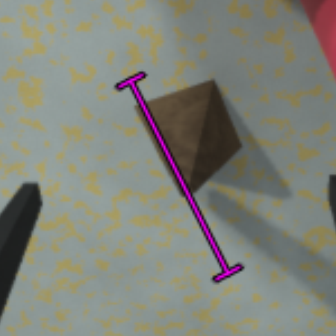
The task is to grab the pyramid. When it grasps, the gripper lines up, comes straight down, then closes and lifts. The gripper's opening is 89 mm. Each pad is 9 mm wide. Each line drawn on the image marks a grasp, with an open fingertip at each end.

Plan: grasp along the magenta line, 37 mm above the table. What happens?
It's held firmly, and lifts cleanly.
